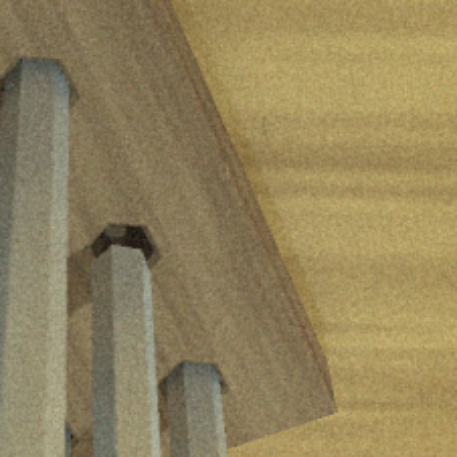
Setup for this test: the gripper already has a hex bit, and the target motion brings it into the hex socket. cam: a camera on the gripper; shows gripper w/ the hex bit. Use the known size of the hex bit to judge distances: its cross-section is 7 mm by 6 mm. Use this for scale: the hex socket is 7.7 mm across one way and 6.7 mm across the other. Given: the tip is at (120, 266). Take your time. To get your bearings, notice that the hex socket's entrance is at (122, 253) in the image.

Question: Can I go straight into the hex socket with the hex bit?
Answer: Not yet. Turn the hex bit 6.1° counterclockwise, as seen from its rear end. Then guide it straight in.

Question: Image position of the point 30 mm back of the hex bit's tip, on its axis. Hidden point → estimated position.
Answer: (126, 443)

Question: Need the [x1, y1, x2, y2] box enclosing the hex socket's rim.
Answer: [90, 228, 153, 278]

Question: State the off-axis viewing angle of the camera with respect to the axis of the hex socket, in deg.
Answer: 35.1°

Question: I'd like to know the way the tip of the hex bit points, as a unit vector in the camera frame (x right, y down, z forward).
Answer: [0.00, -0.73, 0.69]

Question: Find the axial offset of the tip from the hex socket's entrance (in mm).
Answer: 2.4 mm

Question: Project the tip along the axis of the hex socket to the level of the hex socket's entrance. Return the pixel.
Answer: (120, 254)
